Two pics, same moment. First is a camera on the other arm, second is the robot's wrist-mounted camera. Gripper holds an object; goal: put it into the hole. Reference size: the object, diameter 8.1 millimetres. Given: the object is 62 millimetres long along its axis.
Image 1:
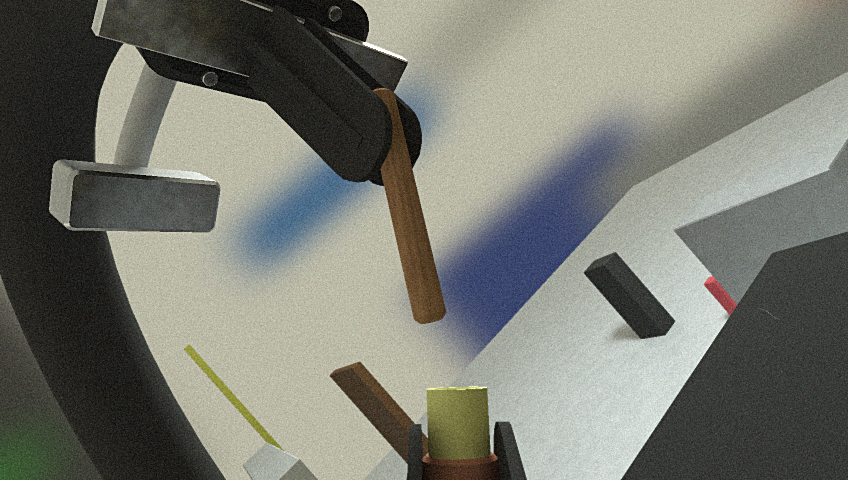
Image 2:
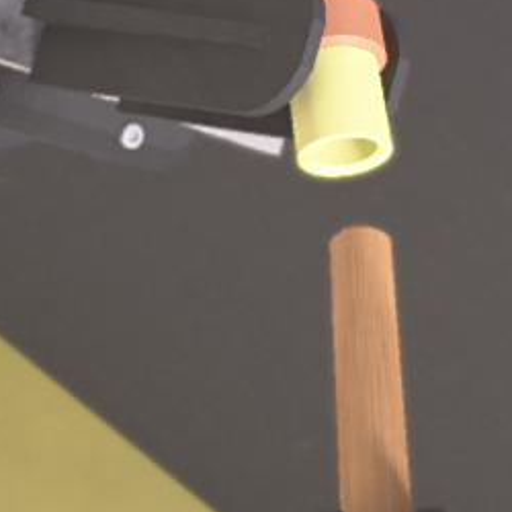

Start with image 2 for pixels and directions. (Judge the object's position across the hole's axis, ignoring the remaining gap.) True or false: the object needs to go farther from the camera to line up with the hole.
True

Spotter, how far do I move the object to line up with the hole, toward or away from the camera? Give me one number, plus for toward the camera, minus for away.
-7.0 mm

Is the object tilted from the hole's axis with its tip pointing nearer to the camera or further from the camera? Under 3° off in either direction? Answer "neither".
further

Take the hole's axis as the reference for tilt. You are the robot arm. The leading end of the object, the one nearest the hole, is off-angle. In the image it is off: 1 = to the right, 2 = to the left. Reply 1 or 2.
1

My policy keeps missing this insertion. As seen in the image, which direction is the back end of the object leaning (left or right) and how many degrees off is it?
Left, 5 degrees
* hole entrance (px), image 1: (456, 388)
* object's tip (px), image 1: (431, 321)
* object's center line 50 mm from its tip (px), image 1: (388, 135)
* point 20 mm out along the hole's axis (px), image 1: (453, 299)
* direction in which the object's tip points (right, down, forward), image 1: [0.22, 0.94, -0.26]
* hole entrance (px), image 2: (344, 154)
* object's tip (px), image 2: (359, 236)
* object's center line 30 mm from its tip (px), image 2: (372, 451)
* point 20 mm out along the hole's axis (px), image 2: (364, 285)
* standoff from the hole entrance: 15.5 mm
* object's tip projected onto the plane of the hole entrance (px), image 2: (344, 133)
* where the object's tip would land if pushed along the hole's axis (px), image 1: (433, 388)

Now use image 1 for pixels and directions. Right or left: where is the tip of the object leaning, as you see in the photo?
right

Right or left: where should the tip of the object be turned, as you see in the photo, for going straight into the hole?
left

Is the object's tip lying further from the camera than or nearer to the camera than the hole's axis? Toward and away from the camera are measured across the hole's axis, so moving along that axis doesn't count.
further

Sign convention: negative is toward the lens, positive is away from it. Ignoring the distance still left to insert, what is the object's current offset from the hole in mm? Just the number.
4.5
